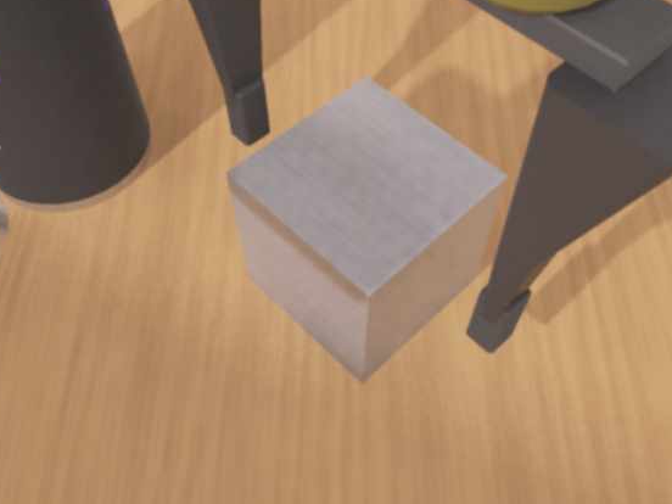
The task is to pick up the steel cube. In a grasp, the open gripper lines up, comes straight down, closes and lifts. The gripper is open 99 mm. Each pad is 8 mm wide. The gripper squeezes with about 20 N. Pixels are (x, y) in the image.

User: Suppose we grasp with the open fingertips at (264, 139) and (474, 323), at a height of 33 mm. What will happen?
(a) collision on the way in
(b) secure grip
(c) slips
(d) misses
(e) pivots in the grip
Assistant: b
